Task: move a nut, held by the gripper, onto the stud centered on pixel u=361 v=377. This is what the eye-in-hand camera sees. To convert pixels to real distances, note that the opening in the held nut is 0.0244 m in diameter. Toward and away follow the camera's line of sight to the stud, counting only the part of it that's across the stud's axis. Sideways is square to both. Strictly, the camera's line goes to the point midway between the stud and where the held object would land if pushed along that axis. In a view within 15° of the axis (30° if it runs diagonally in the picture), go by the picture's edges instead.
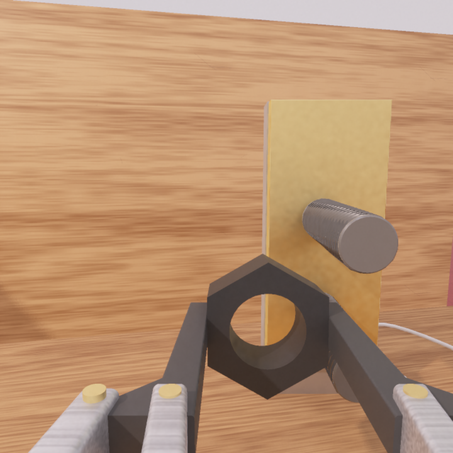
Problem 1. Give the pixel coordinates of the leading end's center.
(262, 313)
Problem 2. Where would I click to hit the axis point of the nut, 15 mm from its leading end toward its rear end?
(266, 326)
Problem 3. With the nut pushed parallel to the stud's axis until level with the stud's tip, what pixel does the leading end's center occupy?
(259, 304)
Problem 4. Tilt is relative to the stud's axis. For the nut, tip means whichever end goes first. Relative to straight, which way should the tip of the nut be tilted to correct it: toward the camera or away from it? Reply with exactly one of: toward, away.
toward
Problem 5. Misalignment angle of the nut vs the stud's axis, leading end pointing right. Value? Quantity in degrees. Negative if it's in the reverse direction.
-2
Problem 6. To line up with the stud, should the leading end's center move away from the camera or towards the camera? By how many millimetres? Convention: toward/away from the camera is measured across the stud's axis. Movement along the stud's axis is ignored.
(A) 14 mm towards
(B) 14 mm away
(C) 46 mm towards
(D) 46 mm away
D
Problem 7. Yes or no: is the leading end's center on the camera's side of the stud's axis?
Yes
